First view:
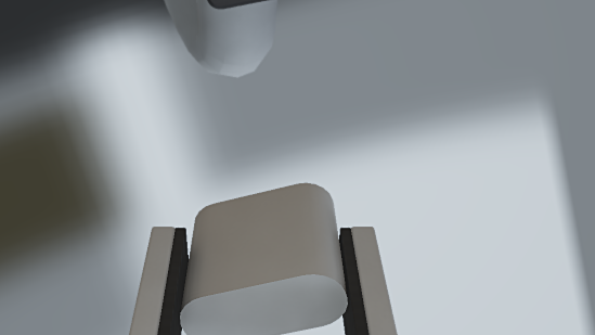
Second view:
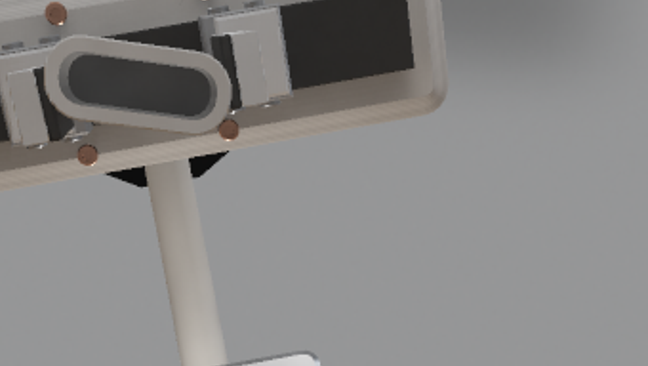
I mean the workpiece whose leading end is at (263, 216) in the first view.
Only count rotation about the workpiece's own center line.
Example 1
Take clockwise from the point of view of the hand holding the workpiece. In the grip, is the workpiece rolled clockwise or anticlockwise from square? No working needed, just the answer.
anticlockwise

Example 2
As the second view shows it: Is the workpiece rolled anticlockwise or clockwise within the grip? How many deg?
clockwise, 17 degrees

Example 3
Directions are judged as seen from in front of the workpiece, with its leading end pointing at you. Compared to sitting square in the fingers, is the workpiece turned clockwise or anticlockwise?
clockwise
